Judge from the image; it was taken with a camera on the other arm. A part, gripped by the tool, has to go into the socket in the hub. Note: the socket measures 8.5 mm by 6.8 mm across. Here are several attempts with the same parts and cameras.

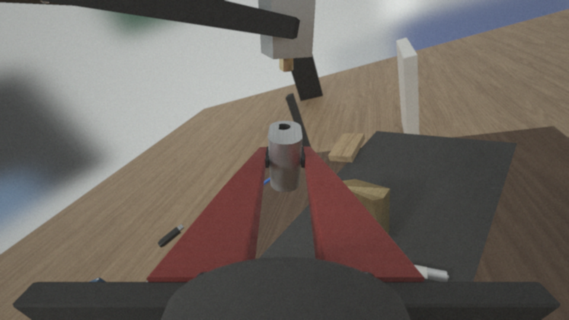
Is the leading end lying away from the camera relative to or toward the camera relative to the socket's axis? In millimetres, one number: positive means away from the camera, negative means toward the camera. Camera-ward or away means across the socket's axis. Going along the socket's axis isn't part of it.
10
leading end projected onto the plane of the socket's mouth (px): (285, 119)
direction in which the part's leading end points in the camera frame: [0.00, 0.83, 0.56]

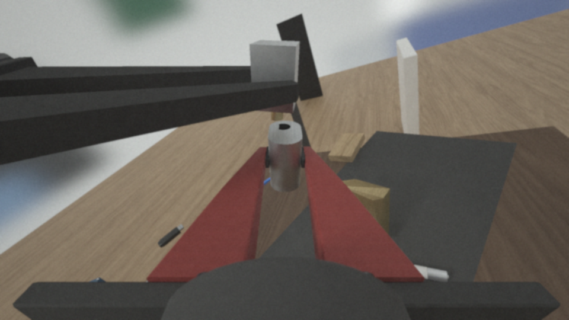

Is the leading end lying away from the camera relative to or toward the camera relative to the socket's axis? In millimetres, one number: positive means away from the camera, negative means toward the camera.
0
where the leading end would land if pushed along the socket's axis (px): (276, 126)
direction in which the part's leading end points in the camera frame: [-0.02, 0.83, 0.55]

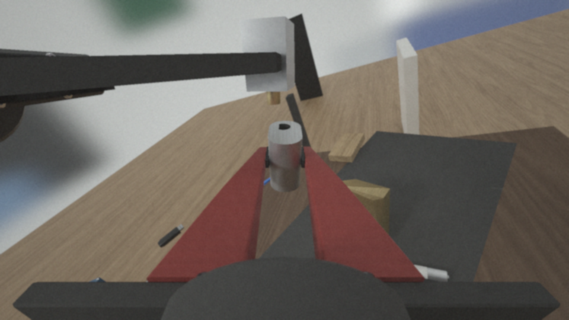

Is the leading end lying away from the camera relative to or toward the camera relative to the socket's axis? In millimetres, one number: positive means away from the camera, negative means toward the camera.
0
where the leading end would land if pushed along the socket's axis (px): (273, 127)
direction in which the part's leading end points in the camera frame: [0.03, 0.91, 0.41]

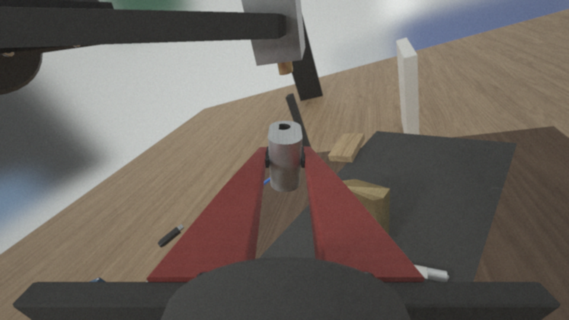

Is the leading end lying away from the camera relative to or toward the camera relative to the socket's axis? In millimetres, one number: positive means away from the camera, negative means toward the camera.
-1
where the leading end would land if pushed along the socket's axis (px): (285, 127)
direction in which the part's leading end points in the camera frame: [0.16, 0.76, 0.62]

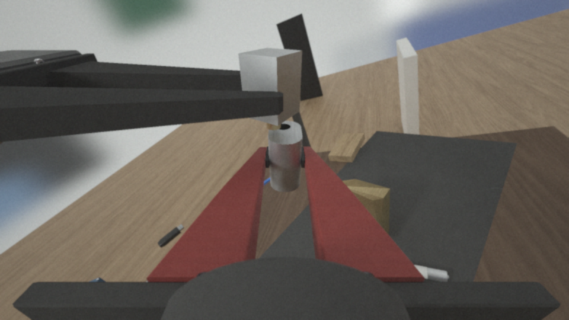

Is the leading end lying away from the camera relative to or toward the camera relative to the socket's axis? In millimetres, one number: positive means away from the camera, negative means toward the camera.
-5
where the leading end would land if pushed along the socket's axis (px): (273, 130)
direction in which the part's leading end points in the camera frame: [0.00, 0.83, 0.56]

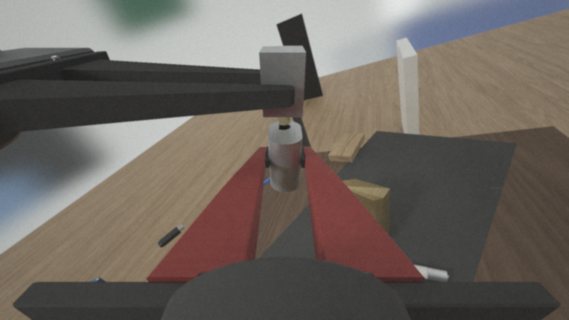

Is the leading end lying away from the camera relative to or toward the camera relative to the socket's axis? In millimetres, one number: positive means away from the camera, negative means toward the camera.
0
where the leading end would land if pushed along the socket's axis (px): (283, 126)
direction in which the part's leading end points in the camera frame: [0.00, 0.83, 0.56]

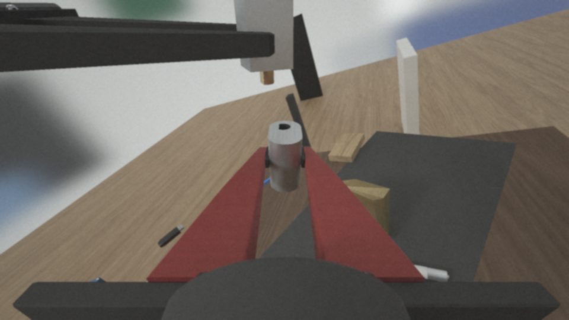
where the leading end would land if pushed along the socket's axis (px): (268, 126)
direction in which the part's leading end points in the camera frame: [0.01, 0.85, 0.53]

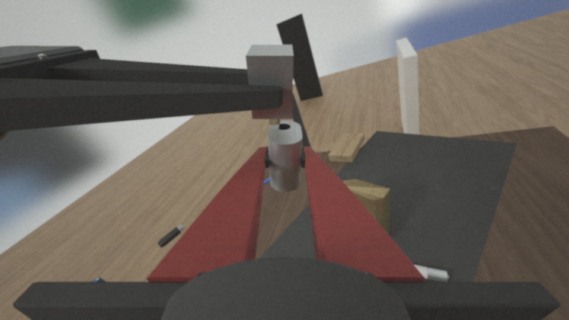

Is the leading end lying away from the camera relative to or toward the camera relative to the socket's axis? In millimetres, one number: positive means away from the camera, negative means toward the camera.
0
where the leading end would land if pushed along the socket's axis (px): (273, 126)
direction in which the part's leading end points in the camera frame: [0.00, 0.78, 0.63]
